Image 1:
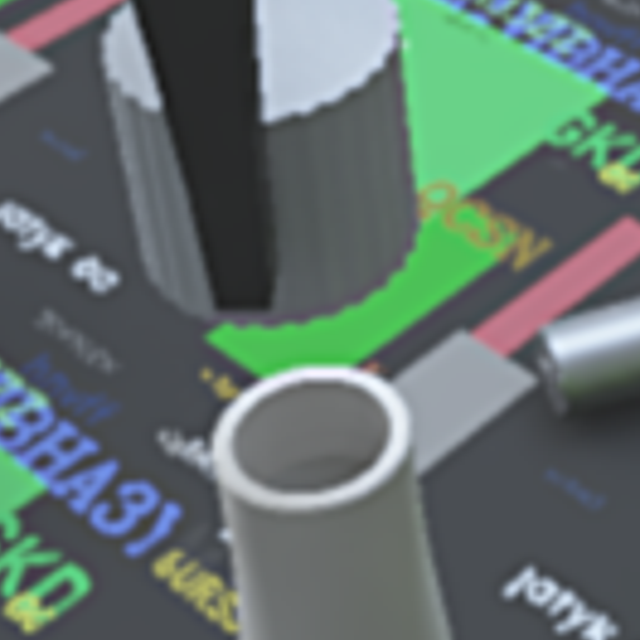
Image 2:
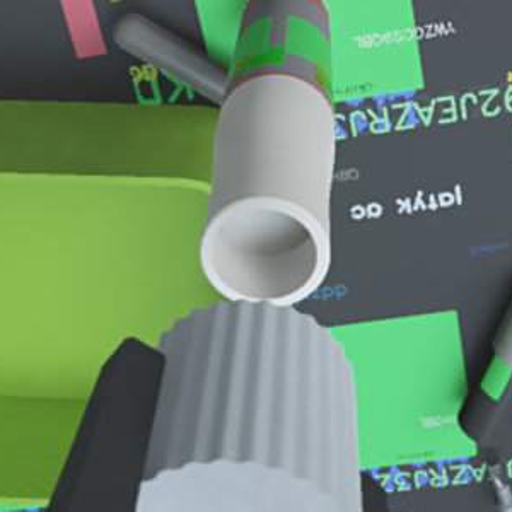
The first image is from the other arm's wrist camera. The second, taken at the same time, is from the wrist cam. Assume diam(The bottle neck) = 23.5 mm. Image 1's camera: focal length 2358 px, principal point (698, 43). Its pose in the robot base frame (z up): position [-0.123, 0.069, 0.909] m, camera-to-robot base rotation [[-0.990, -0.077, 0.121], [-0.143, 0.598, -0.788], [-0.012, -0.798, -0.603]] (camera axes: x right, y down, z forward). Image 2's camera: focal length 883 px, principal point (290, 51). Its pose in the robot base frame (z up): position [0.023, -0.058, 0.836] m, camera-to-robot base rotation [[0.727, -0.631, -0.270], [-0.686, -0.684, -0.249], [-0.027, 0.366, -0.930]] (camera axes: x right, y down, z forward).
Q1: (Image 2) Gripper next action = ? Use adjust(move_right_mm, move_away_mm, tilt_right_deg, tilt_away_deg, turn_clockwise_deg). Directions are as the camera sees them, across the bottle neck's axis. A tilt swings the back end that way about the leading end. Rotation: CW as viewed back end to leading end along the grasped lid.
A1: adjust(0.4, -0.3, 0, 0, 0)
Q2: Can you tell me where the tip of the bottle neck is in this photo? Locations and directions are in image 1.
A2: (312, 434)
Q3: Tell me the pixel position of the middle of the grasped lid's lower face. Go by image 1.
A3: (283, 234)
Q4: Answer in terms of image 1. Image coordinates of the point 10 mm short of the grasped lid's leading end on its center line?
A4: (273, 165)
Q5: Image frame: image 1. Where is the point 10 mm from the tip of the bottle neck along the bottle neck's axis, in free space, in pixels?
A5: (302, 375)
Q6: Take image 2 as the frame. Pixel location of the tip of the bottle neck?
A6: (264, 255)
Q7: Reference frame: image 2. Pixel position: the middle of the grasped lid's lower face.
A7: (249, 385)
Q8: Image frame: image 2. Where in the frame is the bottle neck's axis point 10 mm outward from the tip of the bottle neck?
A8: (261, 289)
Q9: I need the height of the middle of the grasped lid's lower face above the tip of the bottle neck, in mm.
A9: 32.2
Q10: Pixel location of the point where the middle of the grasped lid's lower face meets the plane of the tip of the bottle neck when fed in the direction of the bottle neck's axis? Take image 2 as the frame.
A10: (261, 256)
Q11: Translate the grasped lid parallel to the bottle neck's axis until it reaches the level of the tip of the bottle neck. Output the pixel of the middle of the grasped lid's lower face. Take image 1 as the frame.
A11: (315, 435)
